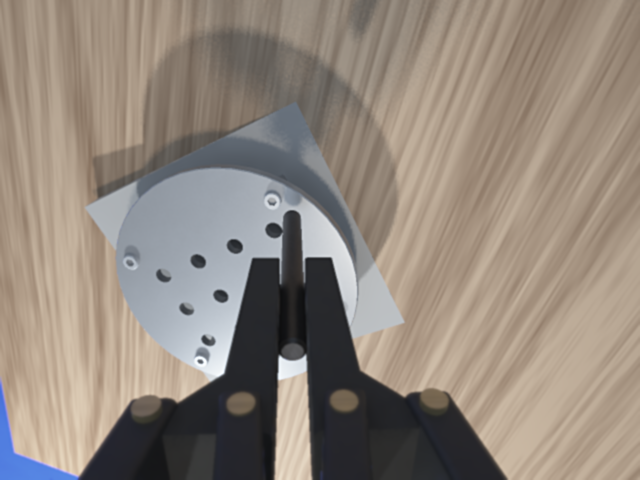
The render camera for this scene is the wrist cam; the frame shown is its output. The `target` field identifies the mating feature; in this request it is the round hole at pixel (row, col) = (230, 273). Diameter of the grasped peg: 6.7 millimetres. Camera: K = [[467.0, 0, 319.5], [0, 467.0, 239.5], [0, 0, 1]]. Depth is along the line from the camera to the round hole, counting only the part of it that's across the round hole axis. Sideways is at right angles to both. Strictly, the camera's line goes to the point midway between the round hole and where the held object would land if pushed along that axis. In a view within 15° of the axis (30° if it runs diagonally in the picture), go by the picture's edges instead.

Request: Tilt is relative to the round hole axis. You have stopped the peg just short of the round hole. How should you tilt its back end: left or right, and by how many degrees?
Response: Left, 10°

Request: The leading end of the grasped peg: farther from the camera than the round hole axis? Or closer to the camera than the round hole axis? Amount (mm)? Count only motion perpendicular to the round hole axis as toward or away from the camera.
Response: closer, 13 mm

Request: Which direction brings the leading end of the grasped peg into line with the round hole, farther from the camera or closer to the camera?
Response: farther

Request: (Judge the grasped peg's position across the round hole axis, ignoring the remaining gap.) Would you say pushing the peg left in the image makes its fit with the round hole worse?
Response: No

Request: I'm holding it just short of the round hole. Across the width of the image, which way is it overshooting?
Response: To the right.
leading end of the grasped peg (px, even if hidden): (292, 217)
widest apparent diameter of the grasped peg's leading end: 13 px
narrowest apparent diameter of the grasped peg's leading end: 12 px
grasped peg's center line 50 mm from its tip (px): (292, 292)
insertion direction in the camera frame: [0.13, -0.44, 0.89]
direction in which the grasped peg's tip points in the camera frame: [-0.06, -0.45, 0.89]
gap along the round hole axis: 9 mm
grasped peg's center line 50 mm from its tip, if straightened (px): (258, 289)
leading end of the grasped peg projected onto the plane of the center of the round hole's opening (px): (296, 207)
